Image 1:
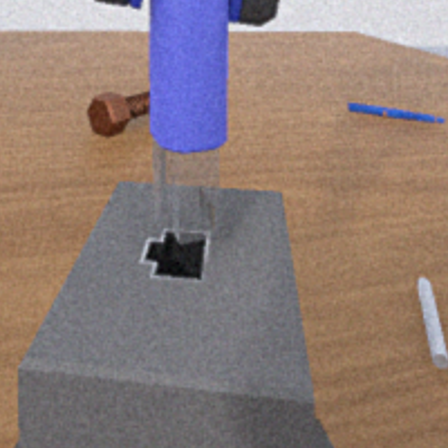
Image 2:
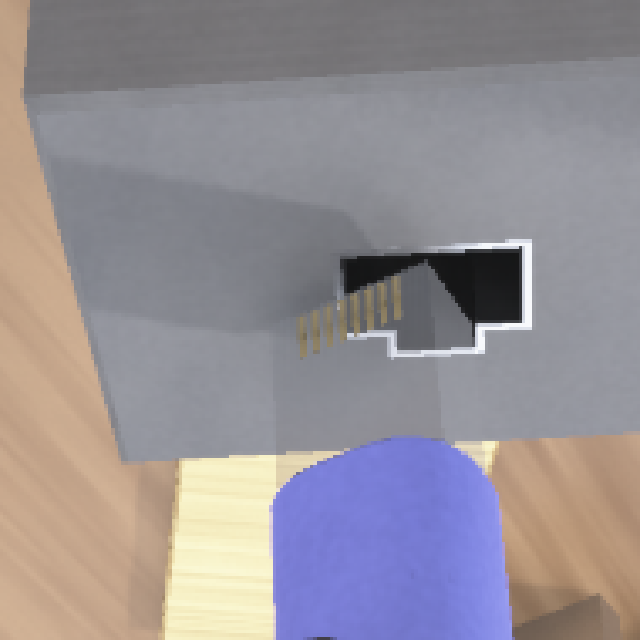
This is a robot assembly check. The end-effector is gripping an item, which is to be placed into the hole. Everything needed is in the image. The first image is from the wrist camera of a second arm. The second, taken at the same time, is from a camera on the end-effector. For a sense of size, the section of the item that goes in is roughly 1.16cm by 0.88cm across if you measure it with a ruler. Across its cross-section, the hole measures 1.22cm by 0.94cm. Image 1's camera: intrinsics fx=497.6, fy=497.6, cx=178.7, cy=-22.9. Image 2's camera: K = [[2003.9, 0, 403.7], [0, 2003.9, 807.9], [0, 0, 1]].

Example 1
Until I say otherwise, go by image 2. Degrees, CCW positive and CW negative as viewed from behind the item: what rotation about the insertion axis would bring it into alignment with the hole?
-24°
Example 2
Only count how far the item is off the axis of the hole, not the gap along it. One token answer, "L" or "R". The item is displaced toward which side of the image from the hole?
L
